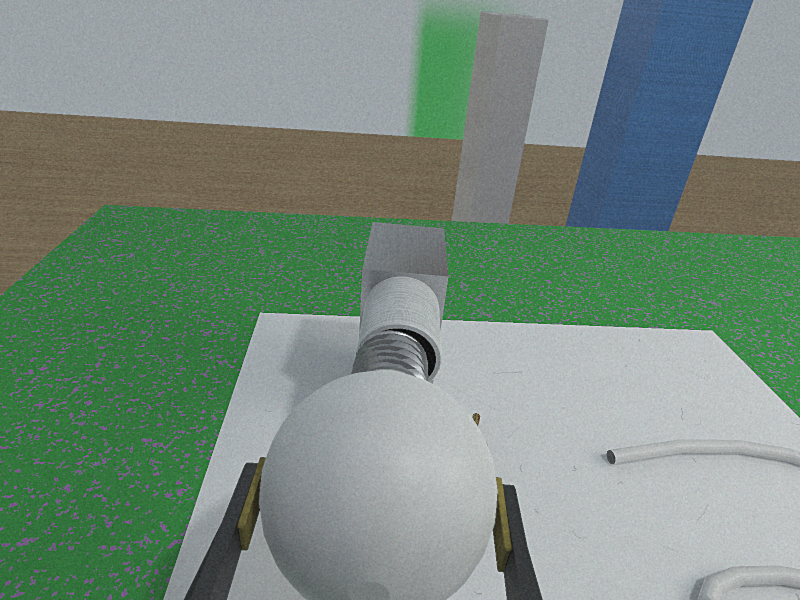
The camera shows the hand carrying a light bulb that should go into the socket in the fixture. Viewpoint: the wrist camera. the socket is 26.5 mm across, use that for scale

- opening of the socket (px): [398, 359]
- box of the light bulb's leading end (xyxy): [357, 331, 424, 388]
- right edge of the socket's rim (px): [435, 362]
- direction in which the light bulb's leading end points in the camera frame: [0.03, -0.42, 0.91]
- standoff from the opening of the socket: 1.3 mm
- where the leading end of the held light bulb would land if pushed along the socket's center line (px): [391, 358]
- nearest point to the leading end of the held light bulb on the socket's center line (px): [398, 361]
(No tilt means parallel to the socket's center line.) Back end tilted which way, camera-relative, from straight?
Toward the camera.
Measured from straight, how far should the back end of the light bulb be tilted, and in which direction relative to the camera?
6°, away from the camera
